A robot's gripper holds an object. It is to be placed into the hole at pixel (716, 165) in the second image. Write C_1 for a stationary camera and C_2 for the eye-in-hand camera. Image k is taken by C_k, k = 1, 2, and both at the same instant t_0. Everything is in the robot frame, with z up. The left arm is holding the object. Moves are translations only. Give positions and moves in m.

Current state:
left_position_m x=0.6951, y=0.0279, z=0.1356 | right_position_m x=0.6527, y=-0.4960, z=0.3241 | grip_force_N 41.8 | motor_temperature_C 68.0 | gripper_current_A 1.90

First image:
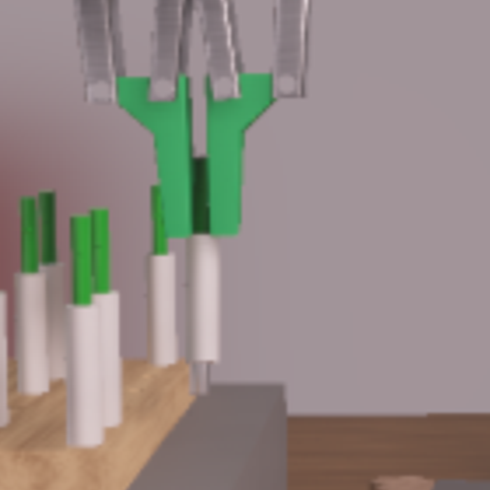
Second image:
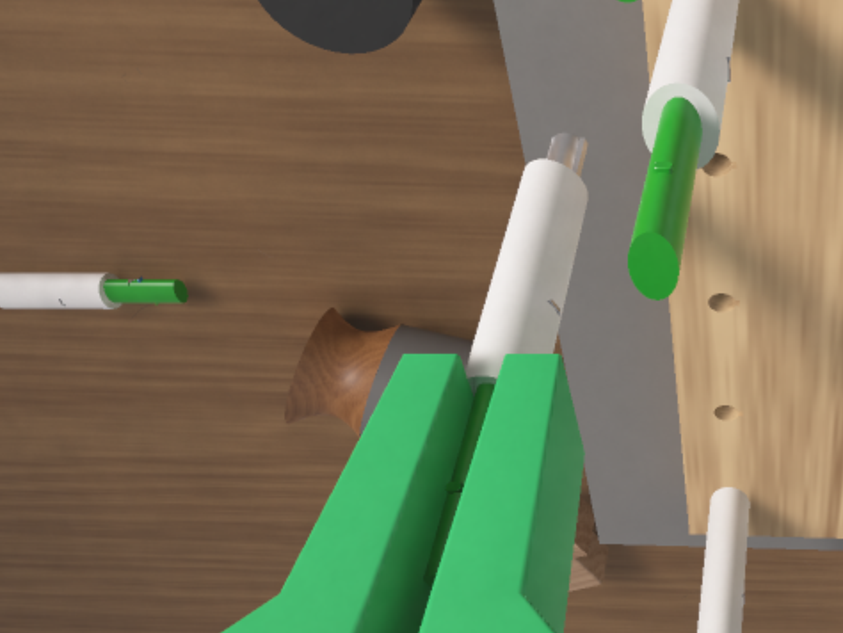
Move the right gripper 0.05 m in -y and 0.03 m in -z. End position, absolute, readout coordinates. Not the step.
x=0.6527, y=-0.5460, z=0.2941

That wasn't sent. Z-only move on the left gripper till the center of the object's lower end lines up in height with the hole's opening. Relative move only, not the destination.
x=0.0000, y=0.0000, z=-0.0035
